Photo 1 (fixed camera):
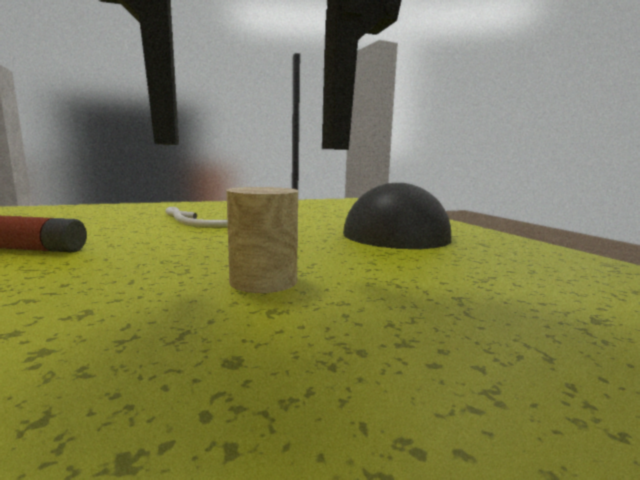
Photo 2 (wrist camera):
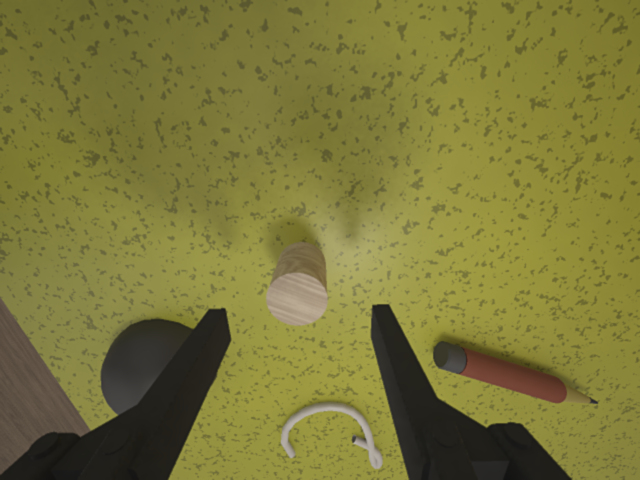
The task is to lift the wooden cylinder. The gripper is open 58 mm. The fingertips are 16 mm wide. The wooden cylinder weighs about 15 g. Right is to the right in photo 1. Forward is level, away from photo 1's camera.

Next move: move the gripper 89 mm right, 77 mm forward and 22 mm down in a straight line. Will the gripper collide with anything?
No.
